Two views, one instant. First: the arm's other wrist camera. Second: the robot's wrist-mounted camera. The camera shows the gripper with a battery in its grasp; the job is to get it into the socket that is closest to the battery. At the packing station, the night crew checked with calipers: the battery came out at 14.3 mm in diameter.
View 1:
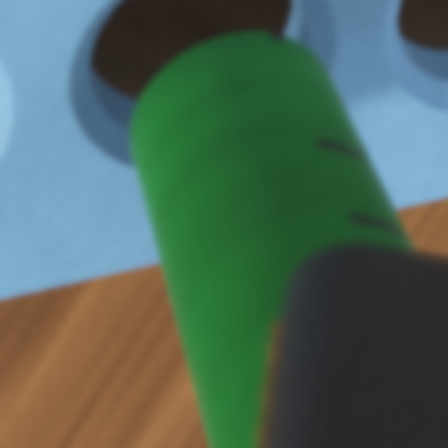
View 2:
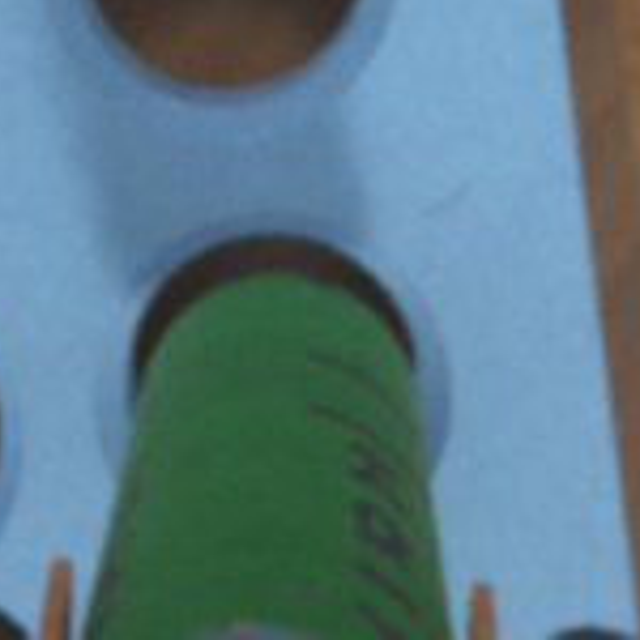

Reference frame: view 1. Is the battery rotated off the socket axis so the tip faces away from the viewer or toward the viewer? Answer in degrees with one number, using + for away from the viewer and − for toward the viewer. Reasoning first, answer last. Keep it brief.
Tip at (232, 114)
10 mm back along its center line: (271, 219)
If it were straight, that would be at (270, 219)
The difference has a component of 0.2 px away from the viewer
At about 11.42 px/mm, that's 0.2 / 11.42 = 0.0 mm
Its tail end leans asin(0.0 / 10) = 0° that way
So: 0

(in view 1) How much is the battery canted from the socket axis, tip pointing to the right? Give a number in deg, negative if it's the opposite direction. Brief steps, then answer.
Tip at (232, 114)
10 mm back along its center line: (271, 219)
If it were straight, that would be at (270, 219)
The difference has a component of 1.4 px to the right
At about 16.39 px/mm, that's 1.4 / 16.39 = 0.1 mm
Its tail end leans asin(0.1 / 10) = 1° that way, so its tip points to the left
So: -1

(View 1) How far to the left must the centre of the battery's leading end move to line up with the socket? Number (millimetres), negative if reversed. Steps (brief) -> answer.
Tip at (232, 114), socket at (207, 66)
Gap along the axis ≈ 4.8 mm
Pushed straight in, it lands at (216, 70)
Its miss has a component of 7.3 px to the right
Scale that way ≈ 14.22 px/mm
Offset = 7.3 / 14.22 = 0.5 mm
So: +0.5
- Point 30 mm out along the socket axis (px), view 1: (334, 427)
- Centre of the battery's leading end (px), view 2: (279, 413)
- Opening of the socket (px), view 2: (271, 393)
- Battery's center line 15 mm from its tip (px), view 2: (273, 547)
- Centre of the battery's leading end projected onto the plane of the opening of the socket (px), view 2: (280, 378)
